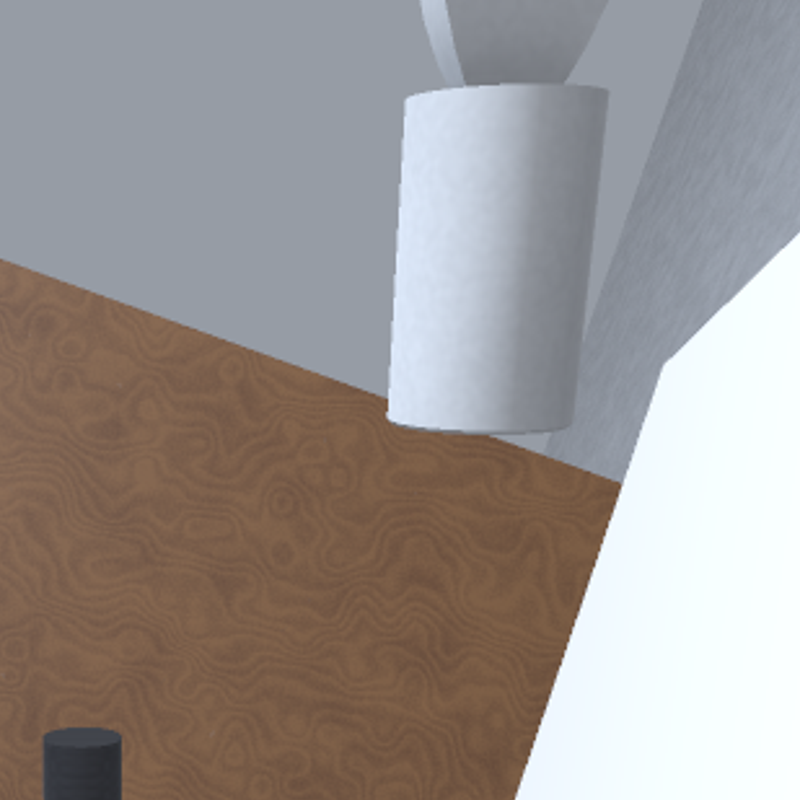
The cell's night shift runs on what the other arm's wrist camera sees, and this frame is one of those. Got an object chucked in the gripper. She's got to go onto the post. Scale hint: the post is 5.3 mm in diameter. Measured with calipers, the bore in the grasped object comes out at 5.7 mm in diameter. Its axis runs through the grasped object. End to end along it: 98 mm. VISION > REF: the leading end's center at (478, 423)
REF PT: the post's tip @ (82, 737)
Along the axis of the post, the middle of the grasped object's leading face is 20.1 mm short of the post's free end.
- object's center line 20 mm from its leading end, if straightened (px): (497, 136)
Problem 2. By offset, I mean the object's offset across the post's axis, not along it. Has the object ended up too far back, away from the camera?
Yes
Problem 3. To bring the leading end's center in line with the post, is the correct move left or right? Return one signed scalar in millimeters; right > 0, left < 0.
-27
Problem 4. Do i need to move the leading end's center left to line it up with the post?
yes
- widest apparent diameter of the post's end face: 80 px
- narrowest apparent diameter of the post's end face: 21 px
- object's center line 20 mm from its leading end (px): (502, 131)
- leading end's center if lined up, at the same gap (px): (79, 423)
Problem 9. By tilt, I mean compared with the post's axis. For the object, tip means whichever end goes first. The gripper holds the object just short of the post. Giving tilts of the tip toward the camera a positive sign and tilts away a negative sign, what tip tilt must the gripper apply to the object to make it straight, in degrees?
+6.7°
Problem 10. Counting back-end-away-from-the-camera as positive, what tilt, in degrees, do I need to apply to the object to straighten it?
6.7 degrees
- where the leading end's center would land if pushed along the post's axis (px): (461, 683)
